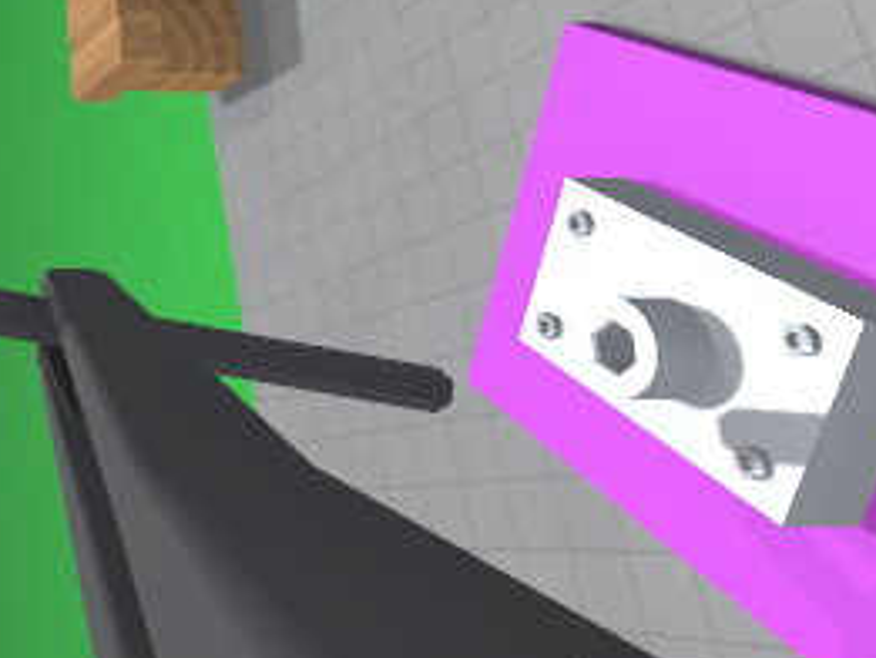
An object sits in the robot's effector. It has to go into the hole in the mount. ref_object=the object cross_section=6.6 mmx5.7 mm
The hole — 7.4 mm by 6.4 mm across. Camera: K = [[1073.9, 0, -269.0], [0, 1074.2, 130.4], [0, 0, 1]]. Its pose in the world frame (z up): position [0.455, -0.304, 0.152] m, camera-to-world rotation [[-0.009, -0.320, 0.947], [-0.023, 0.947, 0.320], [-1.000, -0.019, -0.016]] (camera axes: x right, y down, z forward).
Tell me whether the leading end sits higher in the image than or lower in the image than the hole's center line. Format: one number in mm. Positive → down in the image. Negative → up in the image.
7

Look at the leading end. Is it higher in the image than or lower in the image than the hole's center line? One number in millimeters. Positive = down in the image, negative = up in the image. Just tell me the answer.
7

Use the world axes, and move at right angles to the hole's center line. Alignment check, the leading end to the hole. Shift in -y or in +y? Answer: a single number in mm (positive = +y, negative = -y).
-9

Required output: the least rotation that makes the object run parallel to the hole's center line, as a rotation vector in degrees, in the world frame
[-10, 1, 0]

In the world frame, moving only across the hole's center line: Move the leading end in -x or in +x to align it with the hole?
-x

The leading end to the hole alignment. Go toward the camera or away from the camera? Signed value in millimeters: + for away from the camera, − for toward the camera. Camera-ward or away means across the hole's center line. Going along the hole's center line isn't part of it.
-7

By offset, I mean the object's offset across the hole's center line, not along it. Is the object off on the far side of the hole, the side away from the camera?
Yes

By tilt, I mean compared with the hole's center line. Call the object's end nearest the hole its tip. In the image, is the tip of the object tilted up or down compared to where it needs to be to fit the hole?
down

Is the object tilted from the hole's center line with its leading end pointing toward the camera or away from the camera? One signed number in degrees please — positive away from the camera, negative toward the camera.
6

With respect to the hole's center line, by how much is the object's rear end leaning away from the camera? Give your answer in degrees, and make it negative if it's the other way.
-6
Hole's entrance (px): (613,347)
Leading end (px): (439,390)
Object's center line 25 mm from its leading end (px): (280,362)
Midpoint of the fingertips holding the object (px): (67,310)
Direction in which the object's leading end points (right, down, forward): [0.98, 0.19, 0.09]
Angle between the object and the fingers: 87°
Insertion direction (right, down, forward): [1.00, 0.02, 0.02]

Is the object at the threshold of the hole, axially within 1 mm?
No
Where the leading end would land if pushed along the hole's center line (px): (581,392)
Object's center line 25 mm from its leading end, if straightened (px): (270,388)
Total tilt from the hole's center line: 10°
